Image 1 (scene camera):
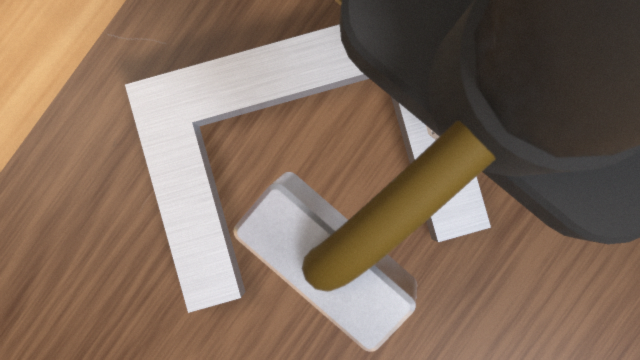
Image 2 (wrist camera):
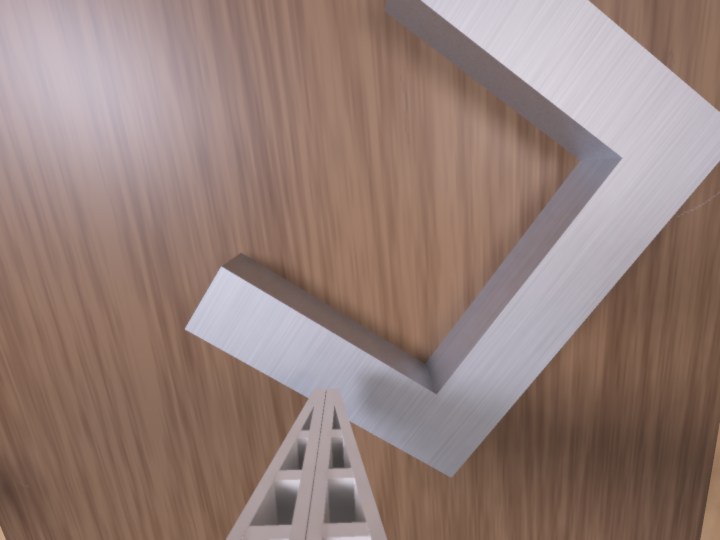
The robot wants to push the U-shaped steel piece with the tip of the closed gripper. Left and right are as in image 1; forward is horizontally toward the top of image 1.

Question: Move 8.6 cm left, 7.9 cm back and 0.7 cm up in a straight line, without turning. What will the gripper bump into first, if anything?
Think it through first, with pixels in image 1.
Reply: Path of the gripper's tip: (444, 126) to (259, 298)
Height above the table: 4.3 cm to 5.0 cm
Nothing is in the way.
Answer: Nothing
